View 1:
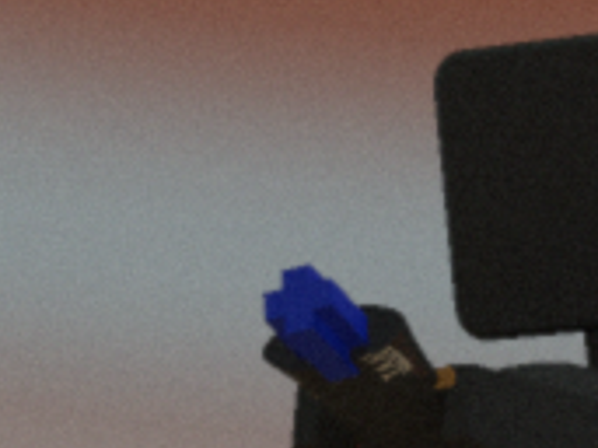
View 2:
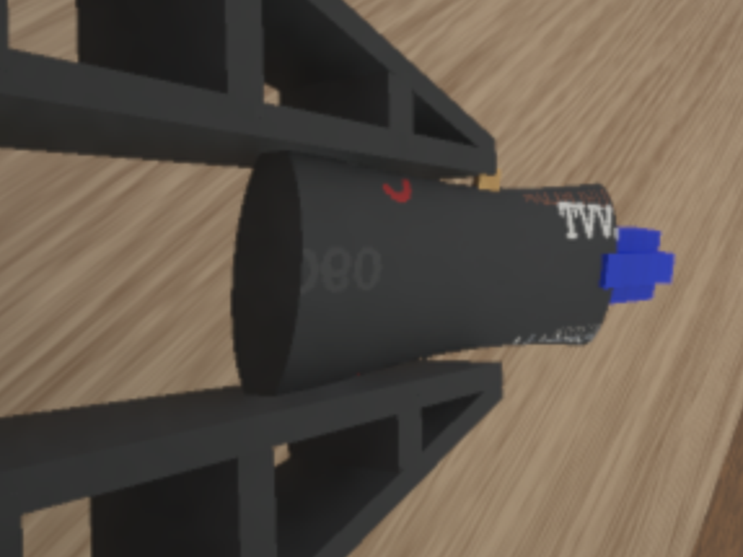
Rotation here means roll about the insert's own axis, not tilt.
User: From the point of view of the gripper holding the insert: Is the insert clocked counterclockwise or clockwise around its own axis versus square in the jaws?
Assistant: Clockwise

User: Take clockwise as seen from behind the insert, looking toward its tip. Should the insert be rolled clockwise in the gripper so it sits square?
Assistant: No
